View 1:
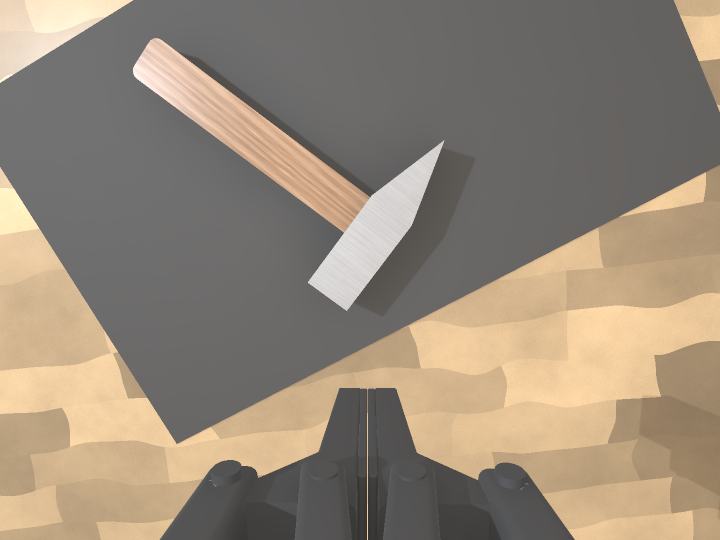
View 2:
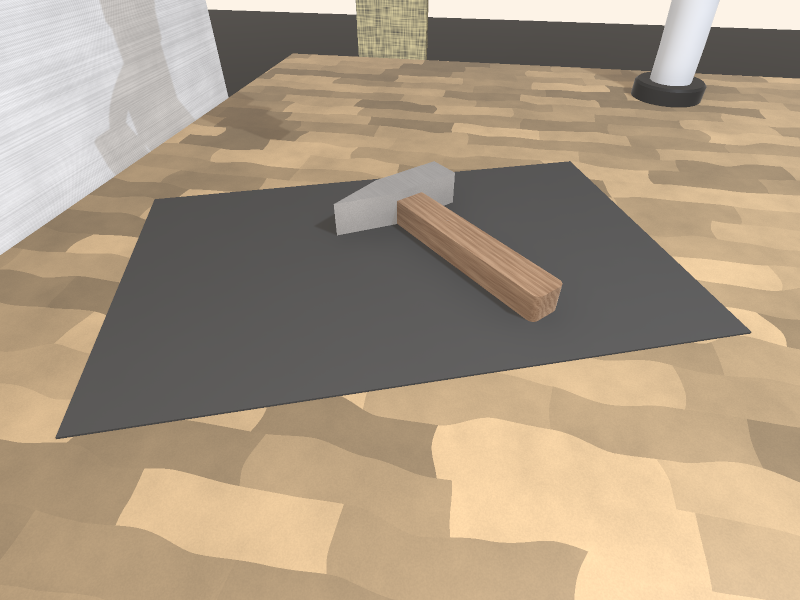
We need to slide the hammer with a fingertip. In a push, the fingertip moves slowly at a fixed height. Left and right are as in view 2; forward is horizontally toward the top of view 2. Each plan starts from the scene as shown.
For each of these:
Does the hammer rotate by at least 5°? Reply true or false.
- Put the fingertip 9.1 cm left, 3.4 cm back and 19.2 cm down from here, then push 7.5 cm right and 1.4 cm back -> true
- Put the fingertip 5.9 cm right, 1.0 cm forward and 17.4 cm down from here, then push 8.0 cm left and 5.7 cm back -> false
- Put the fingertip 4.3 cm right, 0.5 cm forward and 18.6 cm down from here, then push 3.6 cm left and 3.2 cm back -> false
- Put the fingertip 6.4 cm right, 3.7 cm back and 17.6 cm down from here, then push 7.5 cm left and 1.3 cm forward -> true
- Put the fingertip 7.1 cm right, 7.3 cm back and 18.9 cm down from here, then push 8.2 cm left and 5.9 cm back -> true
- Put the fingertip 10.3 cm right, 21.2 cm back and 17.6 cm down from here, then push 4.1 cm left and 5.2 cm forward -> false
